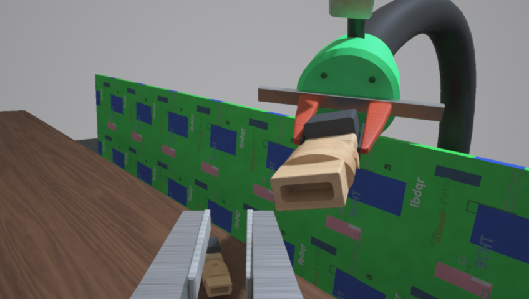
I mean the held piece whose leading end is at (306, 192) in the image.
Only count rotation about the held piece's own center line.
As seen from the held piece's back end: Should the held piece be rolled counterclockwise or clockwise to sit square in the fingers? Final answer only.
counterclockwise

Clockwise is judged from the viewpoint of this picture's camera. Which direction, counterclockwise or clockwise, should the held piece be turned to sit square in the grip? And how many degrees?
15° clockwise
